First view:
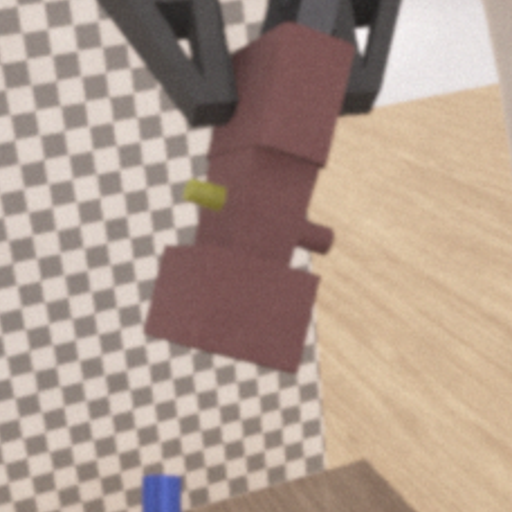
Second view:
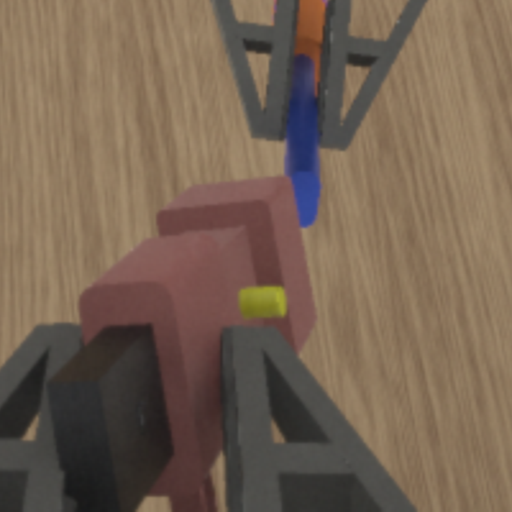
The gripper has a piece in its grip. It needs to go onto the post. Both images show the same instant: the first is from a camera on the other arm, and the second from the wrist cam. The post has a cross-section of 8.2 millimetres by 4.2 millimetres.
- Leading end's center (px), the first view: (215,353)
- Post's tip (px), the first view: (161,477)
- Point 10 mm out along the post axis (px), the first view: (161,382)
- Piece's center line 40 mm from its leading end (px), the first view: (299,11)
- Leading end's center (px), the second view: (251,253)
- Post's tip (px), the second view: (302,199)
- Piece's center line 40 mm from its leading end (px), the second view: (116,416)
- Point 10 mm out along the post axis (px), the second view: (302,244)
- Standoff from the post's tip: 13.2 mm
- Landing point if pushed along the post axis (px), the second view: (255,193)
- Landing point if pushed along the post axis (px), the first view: (218,477)

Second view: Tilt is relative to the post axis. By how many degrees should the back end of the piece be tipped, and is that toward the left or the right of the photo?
13°, toward the right.

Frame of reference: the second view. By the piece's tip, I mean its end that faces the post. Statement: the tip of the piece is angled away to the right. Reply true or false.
true

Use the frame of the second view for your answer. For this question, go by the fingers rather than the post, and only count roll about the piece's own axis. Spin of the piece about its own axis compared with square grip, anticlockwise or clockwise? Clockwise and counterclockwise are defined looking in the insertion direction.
Anticlockwise

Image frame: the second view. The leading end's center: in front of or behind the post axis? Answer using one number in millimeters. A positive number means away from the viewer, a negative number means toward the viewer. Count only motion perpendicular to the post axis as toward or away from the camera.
-0.5

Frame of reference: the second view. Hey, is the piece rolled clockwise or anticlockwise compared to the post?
Anticlockwise

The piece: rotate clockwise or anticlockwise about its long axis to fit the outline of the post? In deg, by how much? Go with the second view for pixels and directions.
Clockwise, 20 deg

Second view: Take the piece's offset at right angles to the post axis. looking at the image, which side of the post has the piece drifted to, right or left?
left

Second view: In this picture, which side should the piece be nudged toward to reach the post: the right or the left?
It should be nudged toward the right.

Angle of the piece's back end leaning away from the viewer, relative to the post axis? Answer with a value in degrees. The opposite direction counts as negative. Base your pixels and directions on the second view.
-14

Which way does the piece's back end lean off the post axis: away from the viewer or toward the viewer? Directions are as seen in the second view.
Toward

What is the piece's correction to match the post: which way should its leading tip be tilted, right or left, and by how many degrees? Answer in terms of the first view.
Right, 15 degrees

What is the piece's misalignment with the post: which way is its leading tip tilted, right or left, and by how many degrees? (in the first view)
Left, 15 degrees
